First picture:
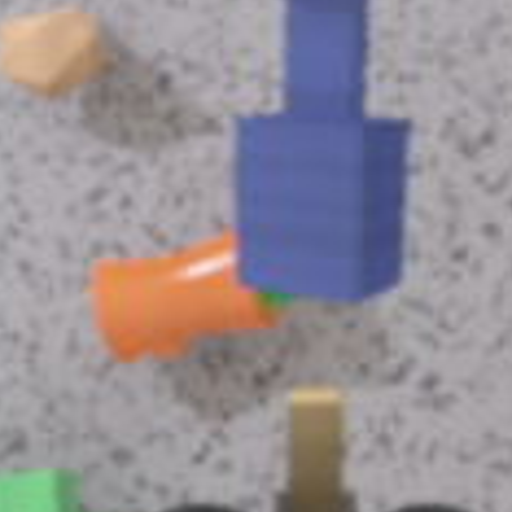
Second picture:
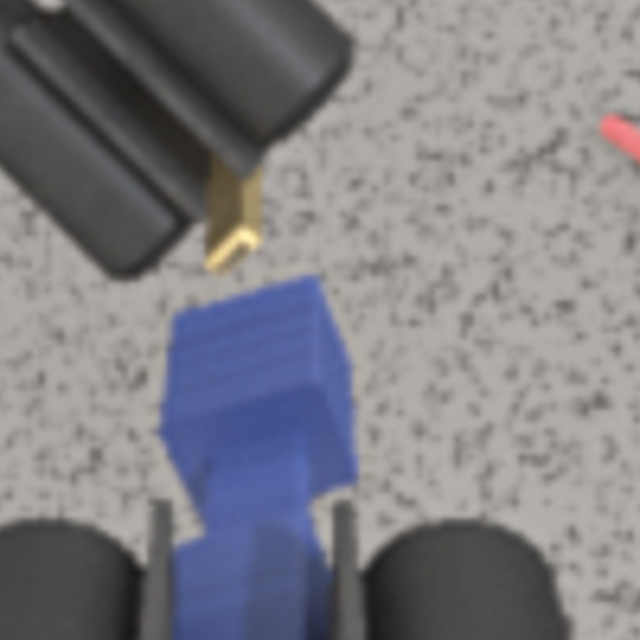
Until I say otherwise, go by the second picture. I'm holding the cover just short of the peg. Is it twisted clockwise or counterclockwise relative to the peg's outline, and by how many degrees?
Clockwise, 28 degrees.

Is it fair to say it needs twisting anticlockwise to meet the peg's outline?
Yes

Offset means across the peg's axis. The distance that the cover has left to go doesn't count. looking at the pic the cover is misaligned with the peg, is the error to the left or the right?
to the right

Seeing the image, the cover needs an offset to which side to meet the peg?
The left

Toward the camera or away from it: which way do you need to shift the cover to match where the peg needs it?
Toward
